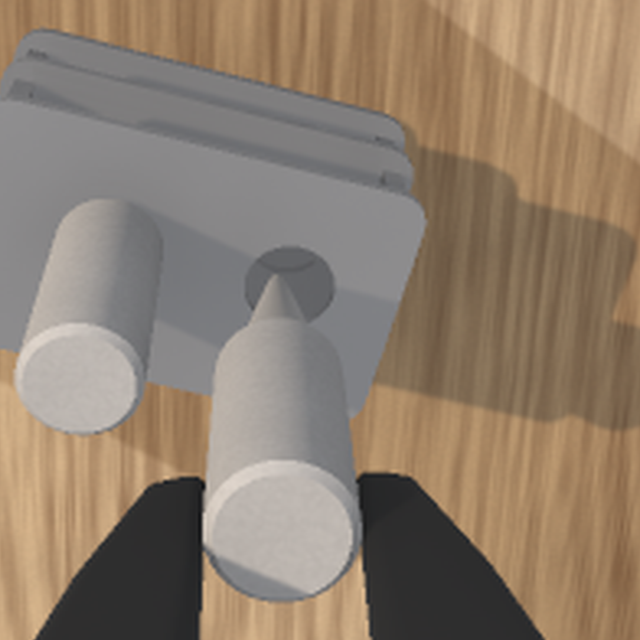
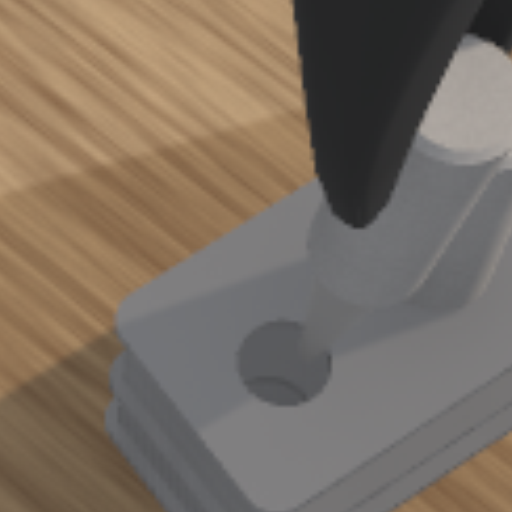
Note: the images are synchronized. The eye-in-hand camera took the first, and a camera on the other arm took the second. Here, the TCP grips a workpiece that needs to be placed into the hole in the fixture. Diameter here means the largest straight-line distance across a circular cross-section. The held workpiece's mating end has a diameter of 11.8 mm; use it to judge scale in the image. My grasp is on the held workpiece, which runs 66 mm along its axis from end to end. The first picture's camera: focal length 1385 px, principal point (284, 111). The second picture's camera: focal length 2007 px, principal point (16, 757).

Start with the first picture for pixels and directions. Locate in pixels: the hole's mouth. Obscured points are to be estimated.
(289, 287)

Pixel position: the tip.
(276, 282)

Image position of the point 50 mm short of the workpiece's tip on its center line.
(280, 456)

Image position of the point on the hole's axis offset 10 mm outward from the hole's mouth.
(291, 322)

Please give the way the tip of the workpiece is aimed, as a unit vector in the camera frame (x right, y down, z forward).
[-0.01, -0.25, 0.97]

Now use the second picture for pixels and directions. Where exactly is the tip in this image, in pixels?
(307, 353)

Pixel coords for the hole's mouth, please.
(284, 363)

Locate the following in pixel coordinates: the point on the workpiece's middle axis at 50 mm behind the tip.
(415, 169)

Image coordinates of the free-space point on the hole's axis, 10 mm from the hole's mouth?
(294, 326)

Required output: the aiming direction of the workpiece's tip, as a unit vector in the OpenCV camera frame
[-0.10, 0.22, 0.97]

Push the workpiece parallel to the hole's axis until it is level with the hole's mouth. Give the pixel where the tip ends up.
(304, 362)

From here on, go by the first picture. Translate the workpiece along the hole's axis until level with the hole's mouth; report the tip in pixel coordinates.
(276, 273)

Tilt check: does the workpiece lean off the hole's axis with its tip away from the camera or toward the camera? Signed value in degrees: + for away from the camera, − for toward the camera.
7

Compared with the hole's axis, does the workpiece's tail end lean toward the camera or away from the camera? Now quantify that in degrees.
toward, 7°

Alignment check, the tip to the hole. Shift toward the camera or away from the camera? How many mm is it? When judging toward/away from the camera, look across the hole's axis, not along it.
away, 2 mm
